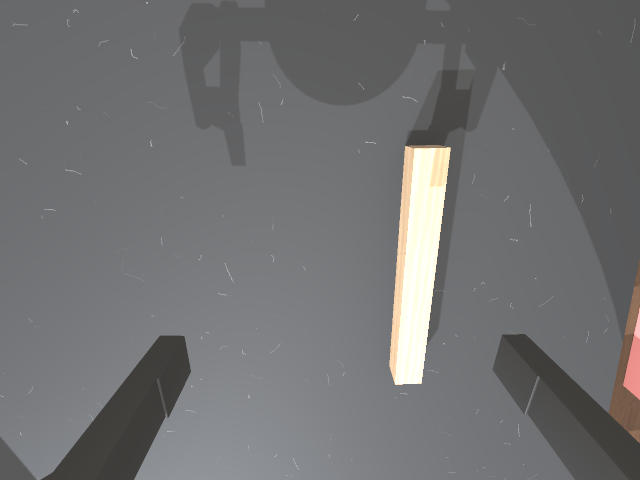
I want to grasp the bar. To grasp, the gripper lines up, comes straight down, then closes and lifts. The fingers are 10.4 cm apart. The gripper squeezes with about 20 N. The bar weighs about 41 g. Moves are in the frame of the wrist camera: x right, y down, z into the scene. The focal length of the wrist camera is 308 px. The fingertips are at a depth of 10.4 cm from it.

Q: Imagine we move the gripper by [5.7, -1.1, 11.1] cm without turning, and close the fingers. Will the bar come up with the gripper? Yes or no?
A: Yes

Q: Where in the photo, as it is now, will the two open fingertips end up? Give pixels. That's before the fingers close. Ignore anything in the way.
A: [338, 278] and [486, 278]

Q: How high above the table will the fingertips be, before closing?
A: 0.9 cm

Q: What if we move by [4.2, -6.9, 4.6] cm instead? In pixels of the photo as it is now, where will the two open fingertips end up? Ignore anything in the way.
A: [315, 175] and [528, 176]

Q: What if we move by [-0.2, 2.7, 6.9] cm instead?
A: [237, 357] and [423, 356]

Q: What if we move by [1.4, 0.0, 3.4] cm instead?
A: [253, 325] and [485, 325]

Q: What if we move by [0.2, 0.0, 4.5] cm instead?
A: [231, 319] and [447, 318]
